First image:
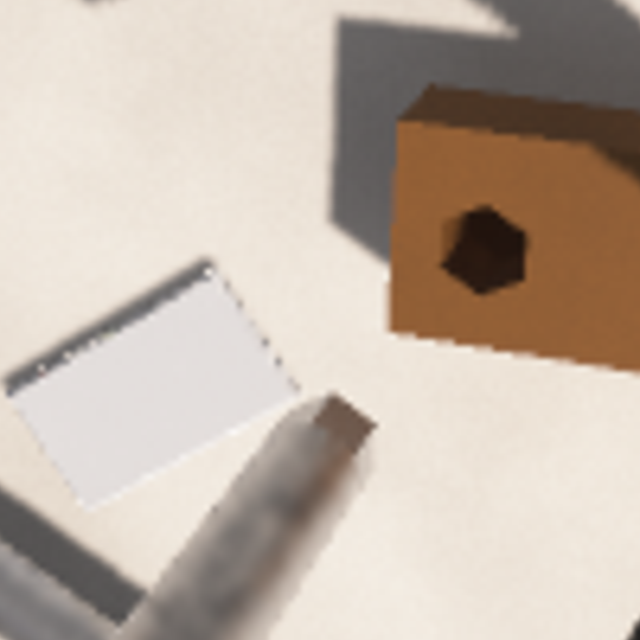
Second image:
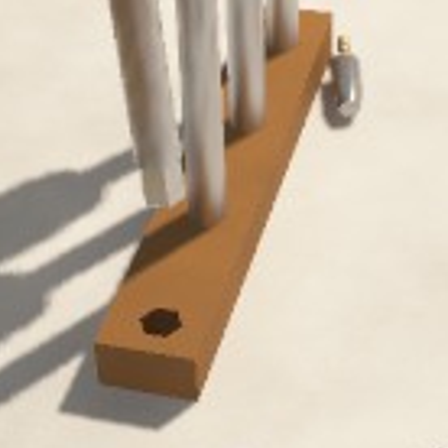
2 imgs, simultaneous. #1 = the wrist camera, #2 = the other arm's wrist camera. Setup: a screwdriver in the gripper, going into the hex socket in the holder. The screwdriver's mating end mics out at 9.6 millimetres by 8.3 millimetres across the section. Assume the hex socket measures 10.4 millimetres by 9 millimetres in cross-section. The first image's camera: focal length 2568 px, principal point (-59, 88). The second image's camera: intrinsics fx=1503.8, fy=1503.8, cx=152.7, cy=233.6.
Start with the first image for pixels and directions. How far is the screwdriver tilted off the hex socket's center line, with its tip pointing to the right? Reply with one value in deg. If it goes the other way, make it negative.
-3

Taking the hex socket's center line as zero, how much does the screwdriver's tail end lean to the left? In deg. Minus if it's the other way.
-3

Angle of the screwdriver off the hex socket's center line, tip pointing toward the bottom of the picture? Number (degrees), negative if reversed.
5

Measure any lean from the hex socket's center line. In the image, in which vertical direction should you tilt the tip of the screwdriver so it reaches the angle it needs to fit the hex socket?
Up

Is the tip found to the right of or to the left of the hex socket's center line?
left

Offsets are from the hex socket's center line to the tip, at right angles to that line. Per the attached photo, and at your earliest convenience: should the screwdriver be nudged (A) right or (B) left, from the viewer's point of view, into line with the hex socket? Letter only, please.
A

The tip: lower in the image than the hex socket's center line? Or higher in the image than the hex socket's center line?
lower
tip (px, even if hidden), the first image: (331, 439)
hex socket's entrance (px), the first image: (483, 250)
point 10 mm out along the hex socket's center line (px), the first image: (460, 283)
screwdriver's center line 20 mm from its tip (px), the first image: (279, 514)
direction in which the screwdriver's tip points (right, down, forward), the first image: [0.36, -0.20, 0.91]
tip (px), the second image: (164, 197)
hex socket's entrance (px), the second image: (161, 322)
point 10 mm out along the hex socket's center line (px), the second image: (158, 290)
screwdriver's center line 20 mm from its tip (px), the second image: (151, 116)
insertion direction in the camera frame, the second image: [0.07, 0.76, 0.64]
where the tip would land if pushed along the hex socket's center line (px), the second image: (175, 338)
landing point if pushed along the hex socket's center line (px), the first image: (439, 286)

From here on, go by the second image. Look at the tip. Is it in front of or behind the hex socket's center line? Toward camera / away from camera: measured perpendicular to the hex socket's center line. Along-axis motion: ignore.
in front

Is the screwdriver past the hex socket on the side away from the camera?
No
